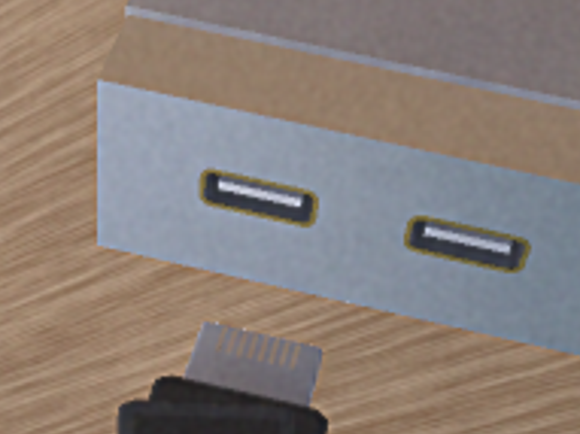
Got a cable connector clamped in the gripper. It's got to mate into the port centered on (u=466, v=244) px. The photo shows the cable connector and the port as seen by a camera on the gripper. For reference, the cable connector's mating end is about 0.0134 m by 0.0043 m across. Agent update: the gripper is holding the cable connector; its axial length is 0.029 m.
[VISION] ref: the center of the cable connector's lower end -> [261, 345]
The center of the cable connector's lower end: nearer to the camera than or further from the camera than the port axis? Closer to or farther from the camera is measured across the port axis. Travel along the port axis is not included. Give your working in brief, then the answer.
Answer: Tip at [261, 345], port at [466, 244]
Gap along the axis ≈ 31.2 mm
Pushed straight in, it lands at [318, 160]
Its miss has a component of 48.4 px nearer to the camera
Scale that way ≈ 6.21 px/mm
Offset = 48.4 / 6.21 = 7.8 mm
=> Nearer
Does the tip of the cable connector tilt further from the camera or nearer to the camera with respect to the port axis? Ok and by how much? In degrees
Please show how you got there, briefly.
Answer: If it were straight, the cable connector would be seen about 49° from end-on
It's seen about 49° from end-on
Its tail end leans 49 - 49 = 0°
=> 0°
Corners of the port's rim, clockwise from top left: [414, 217], [527, 242], [517, 270], [407, 246]
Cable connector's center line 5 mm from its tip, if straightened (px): [250, 379]
